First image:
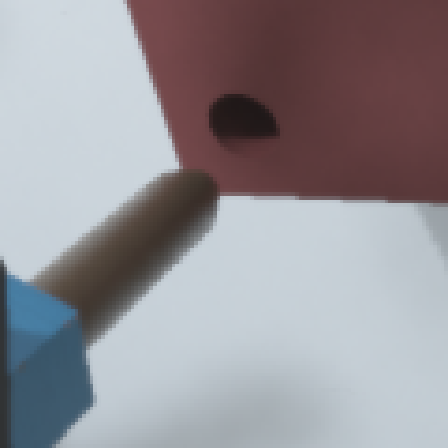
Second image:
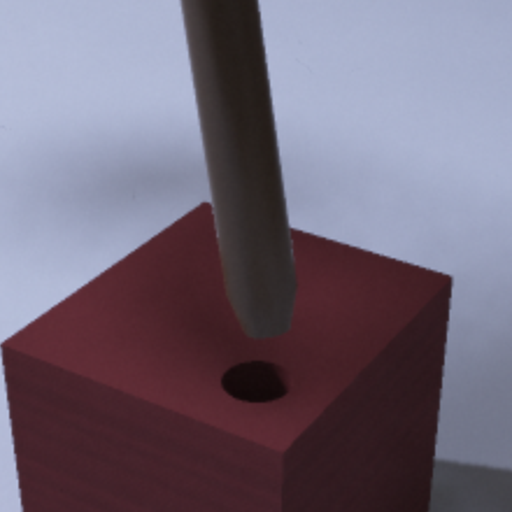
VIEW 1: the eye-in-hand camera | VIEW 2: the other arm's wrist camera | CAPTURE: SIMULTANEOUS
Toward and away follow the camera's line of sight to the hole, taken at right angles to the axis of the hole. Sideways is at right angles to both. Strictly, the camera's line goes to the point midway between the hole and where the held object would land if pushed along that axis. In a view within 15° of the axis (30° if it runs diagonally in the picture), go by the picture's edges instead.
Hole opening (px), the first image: (243, 126)
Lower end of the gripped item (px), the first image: (197, 191)
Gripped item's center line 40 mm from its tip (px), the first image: (40, 331)
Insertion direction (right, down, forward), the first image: [0.57, -0.54, 0.62]
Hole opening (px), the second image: (257, 381)
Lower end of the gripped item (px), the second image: (267, 330)
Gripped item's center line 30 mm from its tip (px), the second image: (231, 85)
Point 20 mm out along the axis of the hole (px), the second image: (257, 246)
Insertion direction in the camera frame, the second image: [-0.02, 0.83, 0.56]
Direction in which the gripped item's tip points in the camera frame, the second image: [0.13, 0.94, 0.32]
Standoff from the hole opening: 10.1 mm
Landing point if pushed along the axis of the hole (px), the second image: (267, 396)
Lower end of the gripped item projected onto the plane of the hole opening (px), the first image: (233, 146)

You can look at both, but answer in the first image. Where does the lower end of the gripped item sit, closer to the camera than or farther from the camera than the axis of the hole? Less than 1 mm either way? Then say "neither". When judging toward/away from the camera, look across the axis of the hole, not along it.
Farther

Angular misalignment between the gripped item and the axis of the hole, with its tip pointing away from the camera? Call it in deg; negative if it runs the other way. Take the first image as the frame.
17

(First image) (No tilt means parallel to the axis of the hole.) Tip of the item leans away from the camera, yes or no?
Yes

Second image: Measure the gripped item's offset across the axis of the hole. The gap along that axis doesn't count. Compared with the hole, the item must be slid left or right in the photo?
Left

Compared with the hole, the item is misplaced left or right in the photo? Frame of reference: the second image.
Right
